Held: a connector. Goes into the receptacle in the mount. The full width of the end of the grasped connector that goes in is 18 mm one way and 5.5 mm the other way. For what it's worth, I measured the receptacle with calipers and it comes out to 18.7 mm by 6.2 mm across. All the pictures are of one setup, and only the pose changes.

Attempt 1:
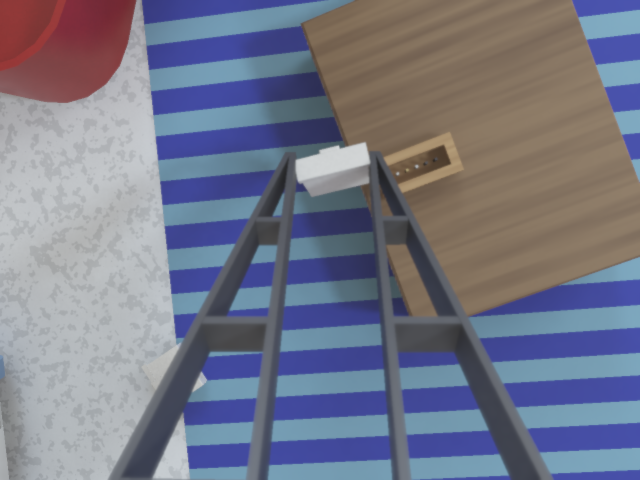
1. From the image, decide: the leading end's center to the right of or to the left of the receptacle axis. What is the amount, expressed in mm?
22.7 mm left

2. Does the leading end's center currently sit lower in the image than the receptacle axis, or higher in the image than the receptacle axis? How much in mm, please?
4.5 mm lower
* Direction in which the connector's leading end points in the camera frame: [0.17, 0.20, 0.96]

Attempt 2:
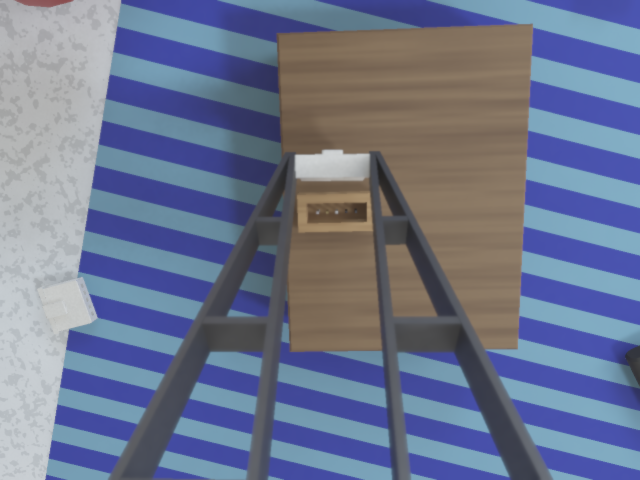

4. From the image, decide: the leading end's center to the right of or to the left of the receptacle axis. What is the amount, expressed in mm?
1.4 mm left

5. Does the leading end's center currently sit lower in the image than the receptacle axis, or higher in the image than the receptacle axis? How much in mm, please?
13.0 mm higher
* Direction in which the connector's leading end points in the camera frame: [0.02, -0.04, 1.00]

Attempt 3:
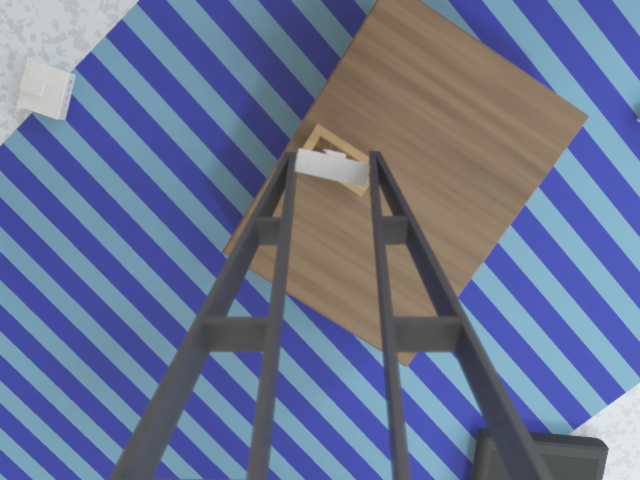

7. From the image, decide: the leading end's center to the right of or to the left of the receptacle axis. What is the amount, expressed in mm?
2.1 mm left

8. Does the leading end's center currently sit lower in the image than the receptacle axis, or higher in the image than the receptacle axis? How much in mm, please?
1.0 mm lower
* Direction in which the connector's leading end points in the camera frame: [0.04, -0.19, 0.98]

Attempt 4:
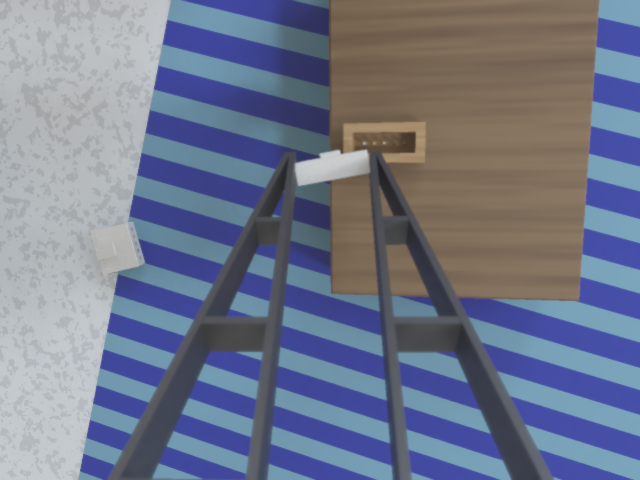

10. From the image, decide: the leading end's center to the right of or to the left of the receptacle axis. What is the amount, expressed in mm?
14.7 mm left

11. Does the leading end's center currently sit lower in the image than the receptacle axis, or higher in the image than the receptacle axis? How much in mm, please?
6.6 mm lower
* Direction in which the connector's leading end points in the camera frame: [0.04, -0.19, 0.98]

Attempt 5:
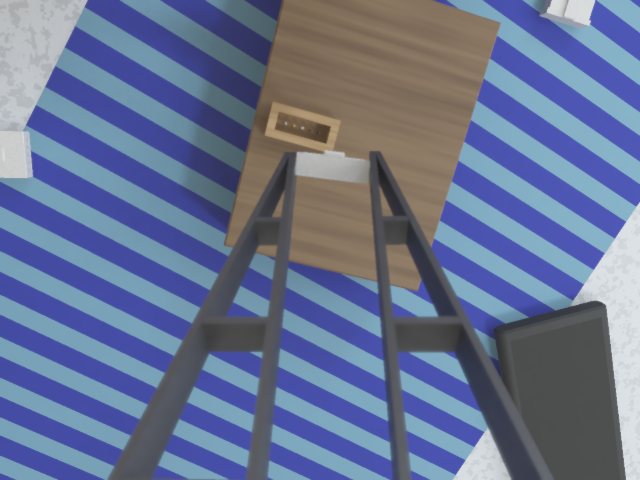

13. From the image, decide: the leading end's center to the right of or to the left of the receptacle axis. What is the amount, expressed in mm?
6.9 mm right

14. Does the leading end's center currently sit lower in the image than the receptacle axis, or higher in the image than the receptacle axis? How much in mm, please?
11.3 mm lower
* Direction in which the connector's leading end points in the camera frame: [0.04, -0.19, 0.98]

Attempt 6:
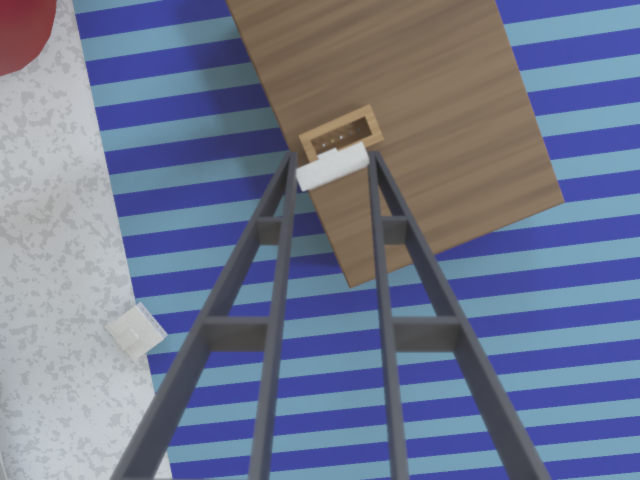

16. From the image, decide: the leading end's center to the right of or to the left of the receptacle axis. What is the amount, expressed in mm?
1.8 mm left

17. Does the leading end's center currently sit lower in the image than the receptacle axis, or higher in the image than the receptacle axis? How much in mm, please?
9.4 mm lower
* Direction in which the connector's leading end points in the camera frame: [0.08, -0.09, 0.99]

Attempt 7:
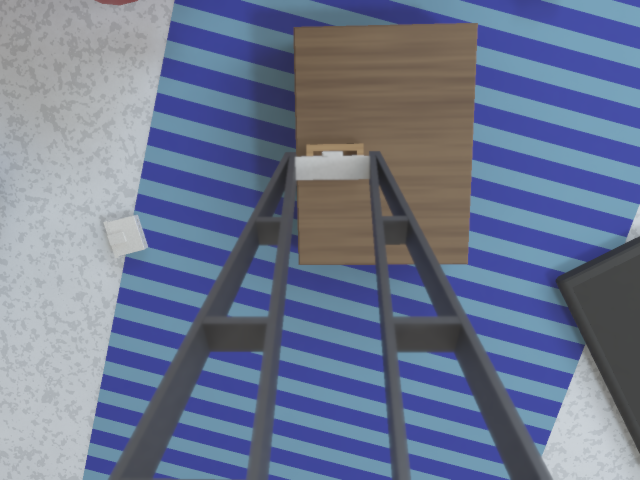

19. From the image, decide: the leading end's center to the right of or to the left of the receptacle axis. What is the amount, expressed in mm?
0.0 mm

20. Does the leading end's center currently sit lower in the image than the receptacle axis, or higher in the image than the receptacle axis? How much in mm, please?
0.0 mm
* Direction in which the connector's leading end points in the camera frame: [0.04, -0.19, 0.98]
